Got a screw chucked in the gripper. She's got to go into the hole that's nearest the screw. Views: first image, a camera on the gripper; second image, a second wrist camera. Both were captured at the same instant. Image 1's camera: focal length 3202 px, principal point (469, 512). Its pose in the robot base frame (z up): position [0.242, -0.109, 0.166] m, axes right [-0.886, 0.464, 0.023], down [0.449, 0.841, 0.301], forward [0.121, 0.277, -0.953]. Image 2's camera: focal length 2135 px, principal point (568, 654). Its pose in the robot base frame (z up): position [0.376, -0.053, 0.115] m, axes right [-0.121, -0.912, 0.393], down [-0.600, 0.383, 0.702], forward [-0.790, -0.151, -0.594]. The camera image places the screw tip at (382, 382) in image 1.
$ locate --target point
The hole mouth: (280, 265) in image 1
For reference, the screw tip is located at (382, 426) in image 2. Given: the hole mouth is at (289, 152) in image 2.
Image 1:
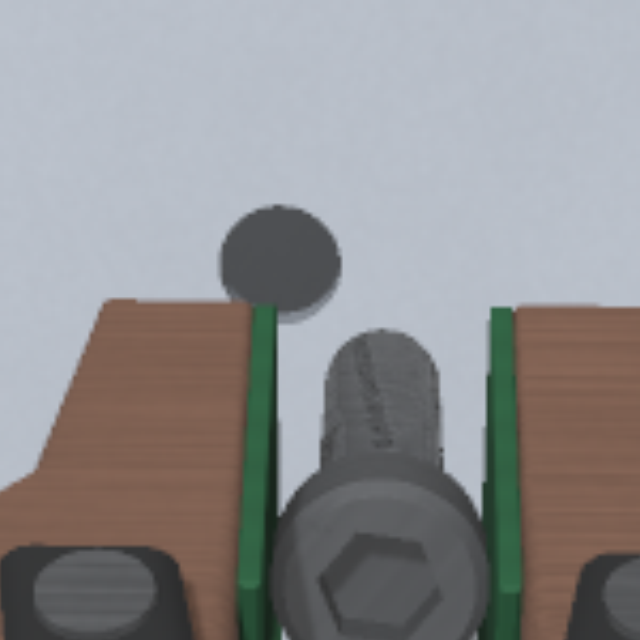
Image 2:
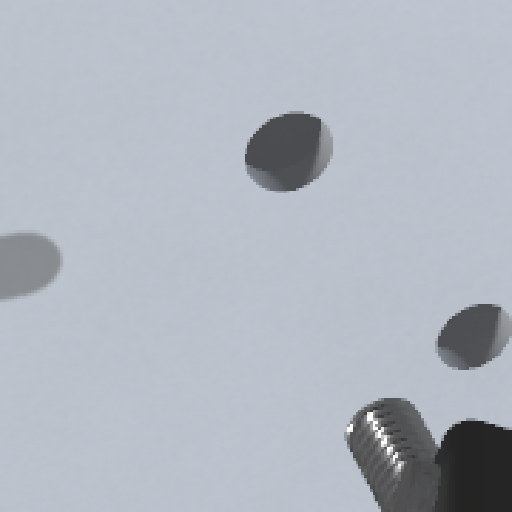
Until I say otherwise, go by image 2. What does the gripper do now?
Shift the screw 0.0038 m right and 0.0049 m toward the camera. Then guide it straight in.
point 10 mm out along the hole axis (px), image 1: (274, 305)
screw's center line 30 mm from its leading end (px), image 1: (380, 564)
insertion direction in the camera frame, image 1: [-0.02, -0.30, 0.95]
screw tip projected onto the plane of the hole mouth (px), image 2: (270, 218)
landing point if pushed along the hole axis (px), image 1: (383, 266)
